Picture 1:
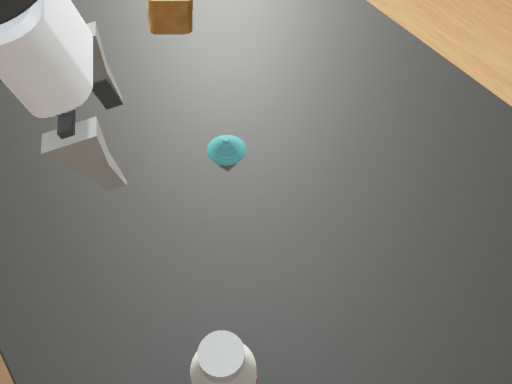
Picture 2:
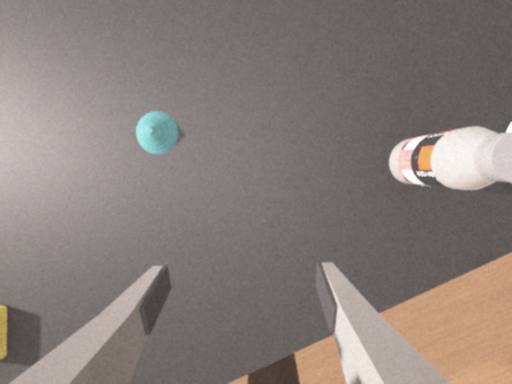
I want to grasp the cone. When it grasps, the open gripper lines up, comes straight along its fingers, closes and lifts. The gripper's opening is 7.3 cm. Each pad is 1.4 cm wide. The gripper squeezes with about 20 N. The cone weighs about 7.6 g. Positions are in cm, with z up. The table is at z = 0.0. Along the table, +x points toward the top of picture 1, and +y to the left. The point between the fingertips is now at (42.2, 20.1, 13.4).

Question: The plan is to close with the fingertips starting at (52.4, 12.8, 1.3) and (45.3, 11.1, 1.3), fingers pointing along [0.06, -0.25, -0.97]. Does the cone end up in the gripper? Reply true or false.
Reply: false
